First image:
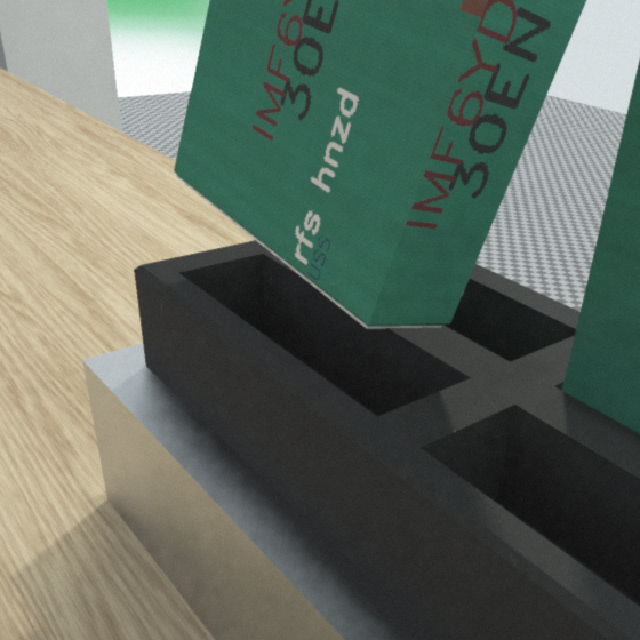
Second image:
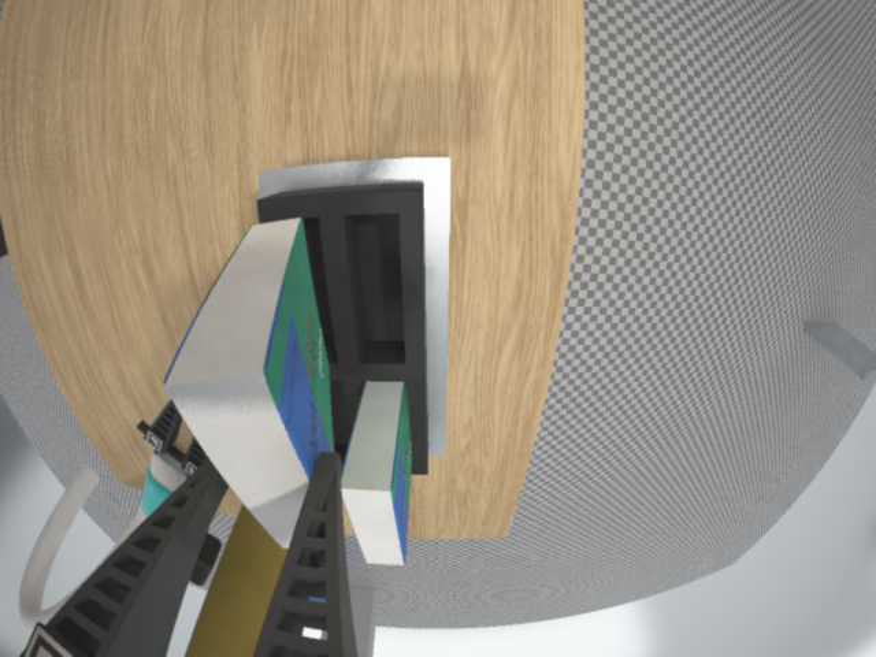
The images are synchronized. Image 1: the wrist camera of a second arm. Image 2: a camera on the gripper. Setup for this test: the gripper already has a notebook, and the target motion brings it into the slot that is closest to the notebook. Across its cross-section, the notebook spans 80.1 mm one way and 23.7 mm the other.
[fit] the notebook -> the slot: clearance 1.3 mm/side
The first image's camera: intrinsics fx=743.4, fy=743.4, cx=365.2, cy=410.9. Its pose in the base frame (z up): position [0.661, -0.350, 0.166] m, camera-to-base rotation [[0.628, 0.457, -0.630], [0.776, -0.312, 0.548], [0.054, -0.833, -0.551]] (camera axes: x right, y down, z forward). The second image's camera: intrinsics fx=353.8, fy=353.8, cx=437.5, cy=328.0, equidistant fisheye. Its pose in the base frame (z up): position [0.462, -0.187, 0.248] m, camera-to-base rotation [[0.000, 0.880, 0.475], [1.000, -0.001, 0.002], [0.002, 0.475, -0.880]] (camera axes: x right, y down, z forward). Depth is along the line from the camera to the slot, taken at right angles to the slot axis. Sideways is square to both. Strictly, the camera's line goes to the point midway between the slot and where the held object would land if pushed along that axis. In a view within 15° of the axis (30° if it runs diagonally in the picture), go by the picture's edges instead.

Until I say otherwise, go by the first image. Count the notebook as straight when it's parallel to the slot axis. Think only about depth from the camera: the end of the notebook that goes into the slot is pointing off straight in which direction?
Toward the camera
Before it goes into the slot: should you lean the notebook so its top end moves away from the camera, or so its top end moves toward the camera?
toward
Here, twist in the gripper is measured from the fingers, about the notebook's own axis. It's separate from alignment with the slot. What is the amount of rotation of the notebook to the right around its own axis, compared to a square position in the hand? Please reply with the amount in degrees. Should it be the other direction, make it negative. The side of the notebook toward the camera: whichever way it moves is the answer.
-1
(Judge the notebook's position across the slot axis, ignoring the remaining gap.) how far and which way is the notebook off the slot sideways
3 mm left
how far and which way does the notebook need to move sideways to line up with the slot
3 mm right
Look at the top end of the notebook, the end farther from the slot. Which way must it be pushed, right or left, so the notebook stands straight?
Left
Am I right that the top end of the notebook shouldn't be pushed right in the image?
Yes
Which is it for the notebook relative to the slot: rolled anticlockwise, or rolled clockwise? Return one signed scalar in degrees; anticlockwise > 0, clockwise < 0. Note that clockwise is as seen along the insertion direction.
0
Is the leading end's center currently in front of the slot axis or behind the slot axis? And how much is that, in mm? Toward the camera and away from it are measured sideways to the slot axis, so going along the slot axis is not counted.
4 mm behind
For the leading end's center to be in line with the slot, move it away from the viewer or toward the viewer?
toward
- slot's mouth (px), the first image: (309, 319)
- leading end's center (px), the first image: (298, 246)
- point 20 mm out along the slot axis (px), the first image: (310, 239)
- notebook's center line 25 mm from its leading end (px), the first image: (330, 138)
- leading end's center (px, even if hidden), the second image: (291, 301)
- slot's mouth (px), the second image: (304, 296)
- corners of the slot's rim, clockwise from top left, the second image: (270, 221), (319, 217), (338, 363), (296, 362)
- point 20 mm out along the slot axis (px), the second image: (291, 313)
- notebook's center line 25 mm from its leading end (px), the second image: (287, 331)
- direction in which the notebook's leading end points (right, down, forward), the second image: [-0.27, -0.55, 0.79]
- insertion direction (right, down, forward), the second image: [0.00, -0.48, 0.88]
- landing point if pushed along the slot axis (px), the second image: (303, 288)
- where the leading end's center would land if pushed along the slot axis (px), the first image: (297, 312)
